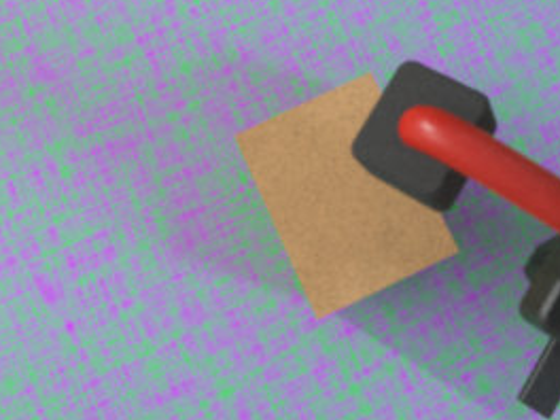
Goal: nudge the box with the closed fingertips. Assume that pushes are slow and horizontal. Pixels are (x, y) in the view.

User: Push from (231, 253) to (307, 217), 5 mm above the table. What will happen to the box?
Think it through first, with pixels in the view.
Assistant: In the view, it goes mostly right.
The center of mass is at (344, 196).
The push's line passes through the center of mass.
Pushing right, through the center of mass, slides it with almost no turn.
Answer: It slides along with almost no turn.
